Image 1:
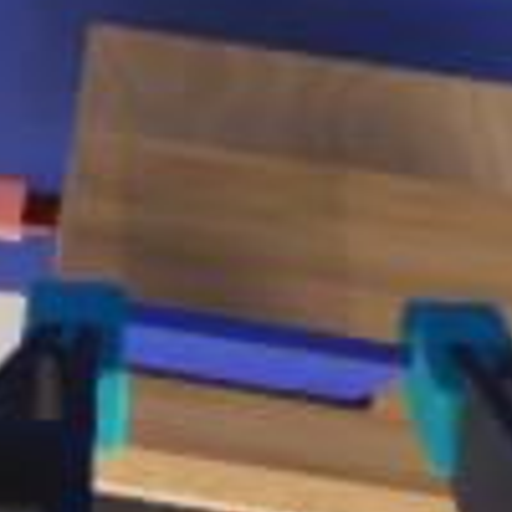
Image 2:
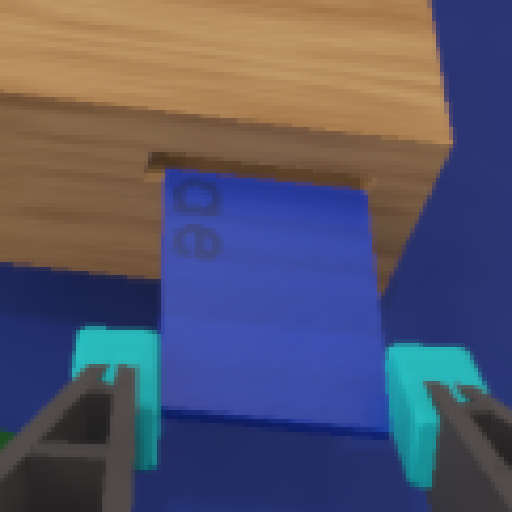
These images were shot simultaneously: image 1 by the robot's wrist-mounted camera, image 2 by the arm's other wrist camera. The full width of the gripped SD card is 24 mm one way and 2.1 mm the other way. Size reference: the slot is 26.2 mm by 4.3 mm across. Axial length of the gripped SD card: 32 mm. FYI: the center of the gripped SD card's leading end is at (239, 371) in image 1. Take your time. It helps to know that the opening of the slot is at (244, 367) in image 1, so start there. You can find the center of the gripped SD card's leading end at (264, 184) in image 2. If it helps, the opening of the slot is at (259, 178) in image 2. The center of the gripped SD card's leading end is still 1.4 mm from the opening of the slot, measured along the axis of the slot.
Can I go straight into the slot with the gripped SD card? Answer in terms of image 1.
Yes. It's lined up and straight, so guide it straight in.
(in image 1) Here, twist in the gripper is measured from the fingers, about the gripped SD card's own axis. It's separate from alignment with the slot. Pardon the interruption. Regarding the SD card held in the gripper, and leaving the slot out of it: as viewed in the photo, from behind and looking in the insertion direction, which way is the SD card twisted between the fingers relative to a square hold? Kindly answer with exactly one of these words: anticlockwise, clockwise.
clockwise
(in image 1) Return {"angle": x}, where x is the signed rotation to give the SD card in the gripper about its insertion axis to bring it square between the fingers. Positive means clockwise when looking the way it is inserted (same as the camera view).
{"angle": -6}
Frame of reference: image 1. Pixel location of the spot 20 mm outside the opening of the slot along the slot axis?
(262, 347)
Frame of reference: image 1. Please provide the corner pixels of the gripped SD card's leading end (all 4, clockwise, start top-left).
(125, 342), (357, 379), (355, 400), (122, 363)
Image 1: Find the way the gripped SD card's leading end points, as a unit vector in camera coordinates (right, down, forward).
[0.01, 0.29, 0.96]
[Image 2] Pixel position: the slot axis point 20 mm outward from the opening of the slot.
(263, 318)
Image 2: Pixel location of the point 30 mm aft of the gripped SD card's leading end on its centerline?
(274, 407)
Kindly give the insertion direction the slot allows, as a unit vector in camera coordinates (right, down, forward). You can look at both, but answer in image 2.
[0.04, -0.74, 0.67]
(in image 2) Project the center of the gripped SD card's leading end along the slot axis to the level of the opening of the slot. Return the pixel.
(264, 175)
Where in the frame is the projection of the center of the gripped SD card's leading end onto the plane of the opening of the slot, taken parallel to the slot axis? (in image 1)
(238, 372)
